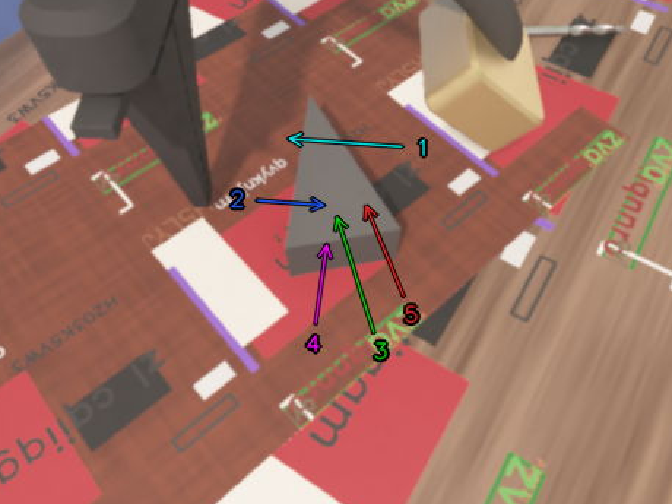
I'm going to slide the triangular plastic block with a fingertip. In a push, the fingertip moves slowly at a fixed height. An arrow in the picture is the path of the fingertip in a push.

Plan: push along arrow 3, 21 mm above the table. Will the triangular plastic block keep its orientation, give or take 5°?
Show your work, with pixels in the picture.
The push goes from (373, 332) to (337, 217).
In the picture, it goes mostly up.
The center of mass is at (331, 201). Projected to the push's height, it's at (331, 193).
The push's line passes through the center of mass.
Pushing up, through the center of mass, slides it with almost no turn.
Answer: Yes
